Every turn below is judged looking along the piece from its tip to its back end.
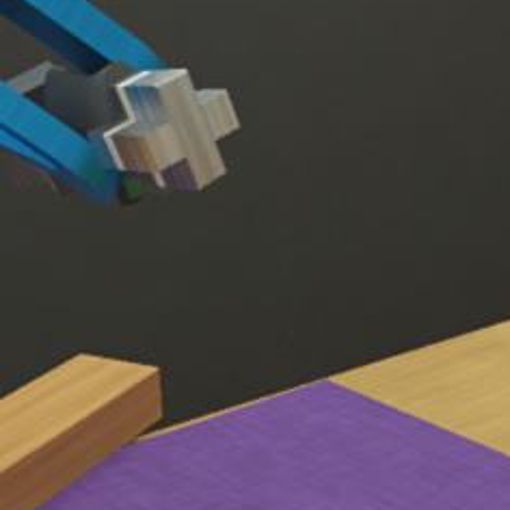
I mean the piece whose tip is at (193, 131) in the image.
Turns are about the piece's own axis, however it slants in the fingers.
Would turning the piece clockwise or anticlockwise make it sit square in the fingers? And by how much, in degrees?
Anticlockwise, 28 degrees

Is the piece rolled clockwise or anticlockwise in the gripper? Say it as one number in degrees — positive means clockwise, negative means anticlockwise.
28

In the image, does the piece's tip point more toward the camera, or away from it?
Toward
